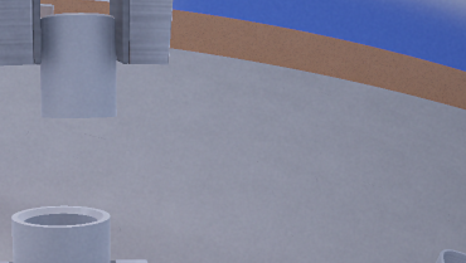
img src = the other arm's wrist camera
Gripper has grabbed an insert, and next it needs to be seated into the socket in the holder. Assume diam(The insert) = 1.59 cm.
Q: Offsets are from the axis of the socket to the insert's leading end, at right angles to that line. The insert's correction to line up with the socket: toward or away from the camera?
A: Away
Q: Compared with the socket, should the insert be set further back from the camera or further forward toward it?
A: Further back
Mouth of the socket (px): [60, 215]
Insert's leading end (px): [79, 116]
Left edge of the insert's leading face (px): [41, 116]
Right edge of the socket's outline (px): [98, 215]
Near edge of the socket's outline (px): [60, 224]
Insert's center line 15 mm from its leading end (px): [77, 45]
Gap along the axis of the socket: 23 mm
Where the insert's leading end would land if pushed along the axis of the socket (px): [80, 224]
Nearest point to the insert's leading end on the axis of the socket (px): [59, 114]
